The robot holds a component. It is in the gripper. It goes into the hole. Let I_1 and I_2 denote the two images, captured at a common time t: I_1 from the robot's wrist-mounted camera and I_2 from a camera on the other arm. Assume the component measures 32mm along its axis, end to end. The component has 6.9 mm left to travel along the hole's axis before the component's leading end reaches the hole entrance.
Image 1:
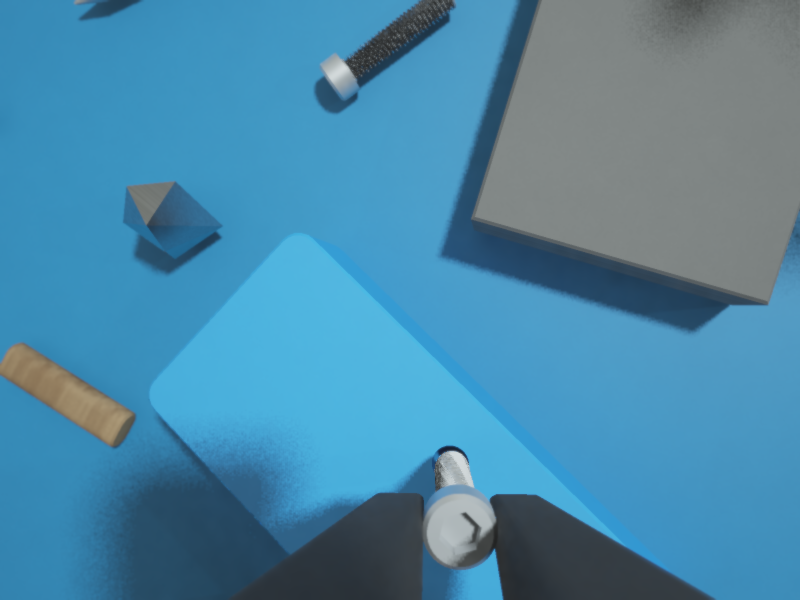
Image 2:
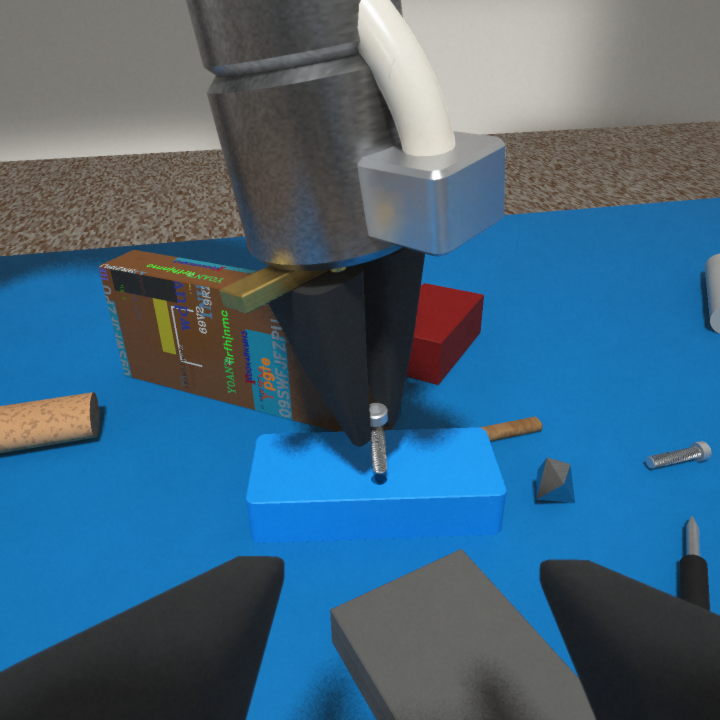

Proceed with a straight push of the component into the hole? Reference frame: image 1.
Not yet. Tilt the component's rear end 6° left, pivoting on its leading end. Move the component 0.7 mm left and 1.1 mm down in the image. Then guide it straight in.
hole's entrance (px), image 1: [450, 464]
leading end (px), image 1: [451, 467]
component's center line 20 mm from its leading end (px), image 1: [456, 503]
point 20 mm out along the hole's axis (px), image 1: [441, 497]
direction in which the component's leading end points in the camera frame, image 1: [0.04, 0.02, 1.00]
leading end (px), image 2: [380, 468]
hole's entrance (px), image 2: [379, 479]
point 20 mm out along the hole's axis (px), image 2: [379, 441]
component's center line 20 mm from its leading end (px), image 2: [377, 432]
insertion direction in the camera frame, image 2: [0.01, 0.86, 0.50]
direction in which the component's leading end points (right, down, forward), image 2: [0.08, 0.82, 0.57]
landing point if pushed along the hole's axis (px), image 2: [380, 481]
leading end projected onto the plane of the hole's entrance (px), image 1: [454, 457]
